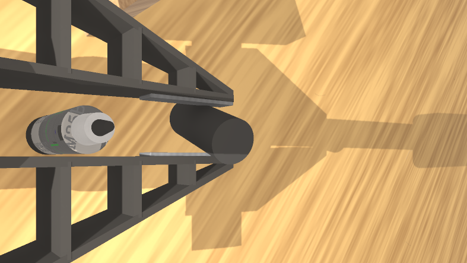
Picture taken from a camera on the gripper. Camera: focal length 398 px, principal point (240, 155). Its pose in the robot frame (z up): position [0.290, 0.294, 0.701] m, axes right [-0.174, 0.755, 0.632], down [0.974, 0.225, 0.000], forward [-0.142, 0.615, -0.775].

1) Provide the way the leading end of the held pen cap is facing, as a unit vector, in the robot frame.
[-0.31, 0.07, -0.95]
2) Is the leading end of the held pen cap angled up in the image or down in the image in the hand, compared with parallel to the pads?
up
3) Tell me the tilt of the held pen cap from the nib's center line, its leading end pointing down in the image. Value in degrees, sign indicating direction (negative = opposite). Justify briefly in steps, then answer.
Leading end at (187, 117)
30 mm back along its center line: (224, 136)
If it were straight, that would be at (237, 110)
The difference has a component of 24.0 px down in the image
At about 3.14 px/mm, that's 24.0 / 3.14 = 7.6 mm
Its rear end leans asin(7.6 / 30) = 15° that way, so its leading end points up in the image
Answer: -15
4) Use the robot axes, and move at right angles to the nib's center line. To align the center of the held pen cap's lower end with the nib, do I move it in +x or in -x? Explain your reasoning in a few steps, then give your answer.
Move down in the image ≈ -0.8 mm, along [0.92, 0.40, 0.00]
Move away from the camera ≈ -29.0 mm, along [-0.40, 0.92, 0.00]
x: -0.8 × 0.92 + -29.0 × -0.4 = 10.9 mm
Answer: +x
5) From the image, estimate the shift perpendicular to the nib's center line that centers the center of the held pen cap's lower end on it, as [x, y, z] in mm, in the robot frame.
[10.7, -26.9, 0.0]
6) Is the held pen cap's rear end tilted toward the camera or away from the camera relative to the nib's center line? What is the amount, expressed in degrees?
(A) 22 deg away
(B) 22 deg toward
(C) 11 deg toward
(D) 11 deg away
C
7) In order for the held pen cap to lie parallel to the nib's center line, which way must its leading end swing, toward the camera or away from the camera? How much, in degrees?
toward, 11 deg
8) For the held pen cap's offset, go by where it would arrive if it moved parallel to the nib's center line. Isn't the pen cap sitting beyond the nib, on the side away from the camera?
Yes
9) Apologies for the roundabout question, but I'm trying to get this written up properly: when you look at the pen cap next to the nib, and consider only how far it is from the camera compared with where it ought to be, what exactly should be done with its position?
Move it closer to the camera
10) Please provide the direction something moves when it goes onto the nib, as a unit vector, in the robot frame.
[0.00, 0.00, -1.00]
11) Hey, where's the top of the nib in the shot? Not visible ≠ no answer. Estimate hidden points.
(109, 126)
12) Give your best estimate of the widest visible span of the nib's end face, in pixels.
11 px
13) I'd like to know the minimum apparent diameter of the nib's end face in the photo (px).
10 px
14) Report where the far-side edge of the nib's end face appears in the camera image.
(114, 125)
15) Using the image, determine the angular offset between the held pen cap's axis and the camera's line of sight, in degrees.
26 deg
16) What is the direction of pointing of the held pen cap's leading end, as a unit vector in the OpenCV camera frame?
[-0.50, -0.28, 0.82]
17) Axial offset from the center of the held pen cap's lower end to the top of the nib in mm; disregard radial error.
4.3 mm
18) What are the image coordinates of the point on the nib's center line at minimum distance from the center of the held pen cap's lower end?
(114, 125)
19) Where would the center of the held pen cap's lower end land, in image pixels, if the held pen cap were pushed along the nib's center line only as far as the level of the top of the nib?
(181, 118)
